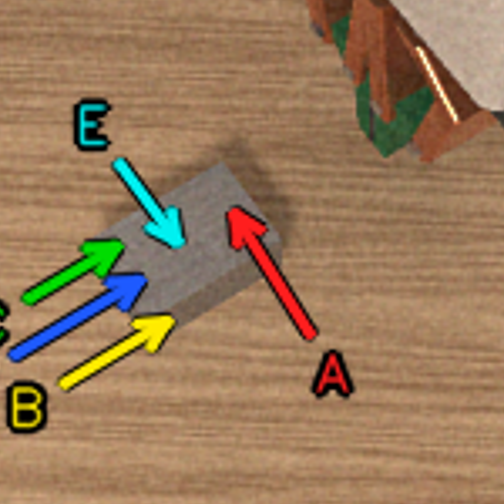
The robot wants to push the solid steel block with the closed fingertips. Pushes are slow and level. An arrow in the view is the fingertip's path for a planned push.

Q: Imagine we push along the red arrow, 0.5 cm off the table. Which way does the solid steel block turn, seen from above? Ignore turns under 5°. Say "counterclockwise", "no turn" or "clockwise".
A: counterclockwise

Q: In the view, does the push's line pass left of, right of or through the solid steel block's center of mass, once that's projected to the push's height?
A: Right of it

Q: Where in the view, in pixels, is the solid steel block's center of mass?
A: (186, 253)

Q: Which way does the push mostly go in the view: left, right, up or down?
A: up

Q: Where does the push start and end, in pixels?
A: From (310, 334) to (235, 214)
